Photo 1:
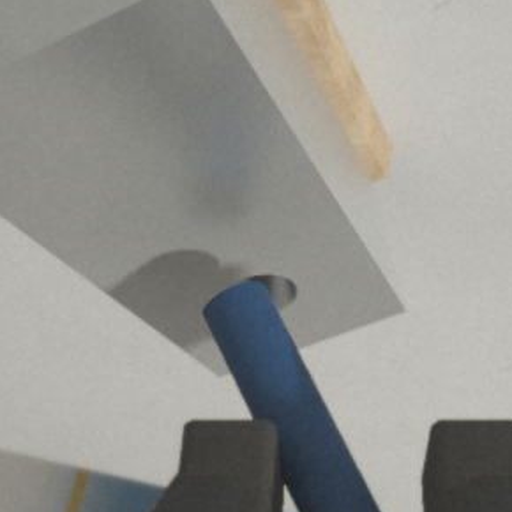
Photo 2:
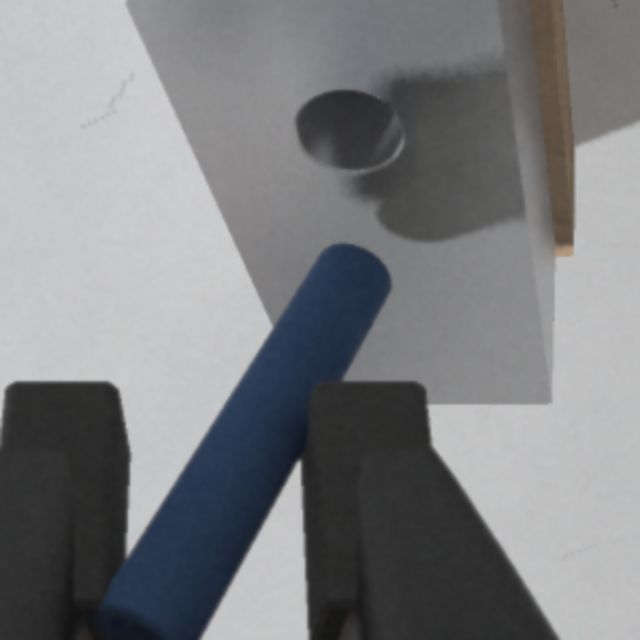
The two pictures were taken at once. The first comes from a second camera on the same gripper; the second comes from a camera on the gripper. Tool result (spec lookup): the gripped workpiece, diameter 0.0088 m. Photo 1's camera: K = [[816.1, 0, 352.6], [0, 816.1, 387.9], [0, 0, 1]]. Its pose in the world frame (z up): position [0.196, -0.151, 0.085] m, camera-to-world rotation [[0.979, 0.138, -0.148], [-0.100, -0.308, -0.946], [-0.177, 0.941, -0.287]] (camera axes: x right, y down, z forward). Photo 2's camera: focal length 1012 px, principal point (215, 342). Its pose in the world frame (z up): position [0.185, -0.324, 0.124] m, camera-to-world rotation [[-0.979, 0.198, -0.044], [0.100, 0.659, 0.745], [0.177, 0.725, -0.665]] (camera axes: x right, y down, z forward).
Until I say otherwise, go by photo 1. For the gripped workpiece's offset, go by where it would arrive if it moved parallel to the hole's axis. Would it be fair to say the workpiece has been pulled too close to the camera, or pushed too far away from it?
pulled
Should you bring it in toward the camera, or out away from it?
Out away from it
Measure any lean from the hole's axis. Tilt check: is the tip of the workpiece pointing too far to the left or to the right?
left
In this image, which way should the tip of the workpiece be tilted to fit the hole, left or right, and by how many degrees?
Right, 15 degrees
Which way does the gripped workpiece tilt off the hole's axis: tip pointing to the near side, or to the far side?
near side
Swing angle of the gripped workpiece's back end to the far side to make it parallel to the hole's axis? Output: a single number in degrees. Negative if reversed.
-6
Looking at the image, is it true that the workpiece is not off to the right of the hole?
Yes
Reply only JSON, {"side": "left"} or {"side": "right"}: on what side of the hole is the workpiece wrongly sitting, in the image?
{"side": "left"}
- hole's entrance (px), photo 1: (258, 297)
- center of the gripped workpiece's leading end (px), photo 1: (234, 301)
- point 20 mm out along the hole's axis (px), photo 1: (281, 420)
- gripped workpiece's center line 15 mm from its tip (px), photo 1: (284, 402)
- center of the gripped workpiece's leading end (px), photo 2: (353, 275)
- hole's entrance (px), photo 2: (348, 133)
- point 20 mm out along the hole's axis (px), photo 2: (320, 281)
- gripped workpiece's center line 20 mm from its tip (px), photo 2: (278, 402)
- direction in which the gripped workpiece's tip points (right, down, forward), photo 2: [0.45, -0.66, 0.60]
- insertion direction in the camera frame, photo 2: [0.21, -0.80, 0.56]
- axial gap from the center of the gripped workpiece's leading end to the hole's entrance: 8.0 mm
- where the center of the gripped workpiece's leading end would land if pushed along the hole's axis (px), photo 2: (362, 221)
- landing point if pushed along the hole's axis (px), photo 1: (225, 250)
